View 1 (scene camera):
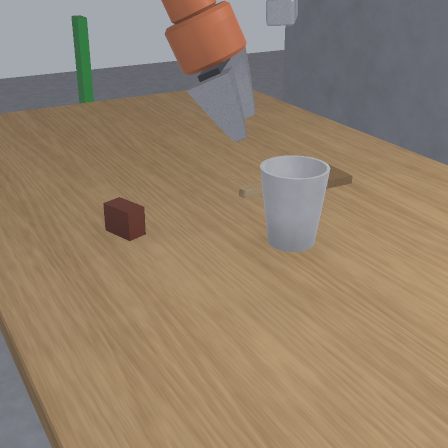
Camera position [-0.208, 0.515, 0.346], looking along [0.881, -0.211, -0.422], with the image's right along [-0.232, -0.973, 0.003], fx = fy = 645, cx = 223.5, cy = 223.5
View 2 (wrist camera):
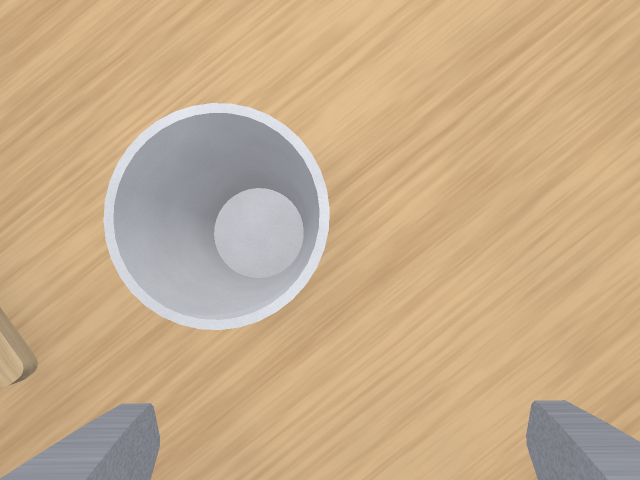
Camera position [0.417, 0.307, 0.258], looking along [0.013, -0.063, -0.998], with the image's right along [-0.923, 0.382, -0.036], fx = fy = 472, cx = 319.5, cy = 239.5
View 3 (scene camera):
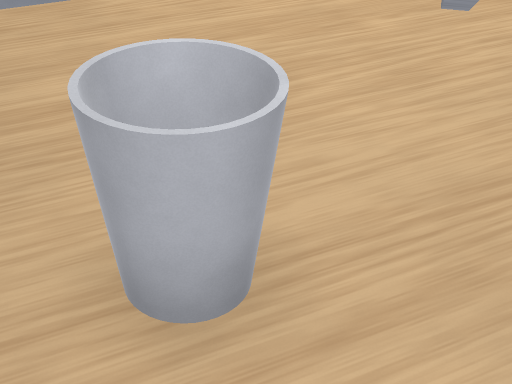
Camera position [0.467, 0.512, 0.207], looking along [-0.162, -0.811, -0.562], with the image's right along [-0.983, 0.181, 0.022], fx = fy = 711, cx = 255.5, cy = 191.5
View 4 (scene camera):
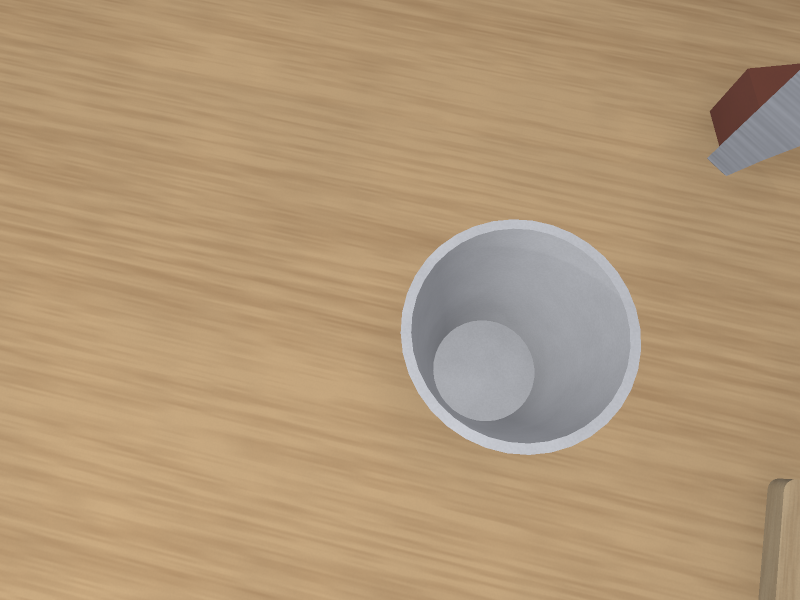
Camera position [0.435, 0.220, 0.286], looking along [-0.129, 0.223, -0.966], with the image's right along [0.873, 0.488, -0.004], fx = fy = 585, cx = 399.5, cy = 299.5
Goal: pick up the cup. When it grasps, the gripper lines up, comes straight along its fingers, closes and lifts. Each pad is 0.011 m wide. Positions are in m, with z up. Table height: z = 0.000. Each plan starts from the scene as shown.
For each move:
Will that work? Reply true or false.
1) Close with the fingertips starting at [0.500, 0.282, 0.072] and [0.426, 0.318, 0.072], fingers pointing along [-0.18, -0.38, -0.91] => false
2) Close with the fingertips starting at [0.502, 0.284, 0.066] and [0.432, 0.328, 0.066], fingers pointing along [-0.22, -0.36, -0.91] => false
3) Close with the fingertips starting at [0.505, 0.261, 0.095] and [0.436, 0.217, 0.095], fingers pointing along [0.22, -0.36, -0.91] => false
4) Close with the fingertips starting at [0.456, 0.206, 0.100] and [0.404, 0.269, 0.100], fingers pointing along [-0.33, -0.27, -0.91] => false
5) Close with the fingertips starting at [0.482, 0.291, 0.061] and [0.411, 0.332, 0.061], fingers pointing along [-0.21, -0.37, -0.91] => false
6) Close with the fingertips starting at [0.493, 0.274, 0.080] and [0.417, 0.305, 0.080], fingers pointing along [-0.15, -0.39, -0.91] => true
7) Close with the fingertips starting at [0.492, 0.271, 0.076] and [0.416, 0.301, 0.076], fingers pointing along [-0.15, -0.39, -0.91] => true
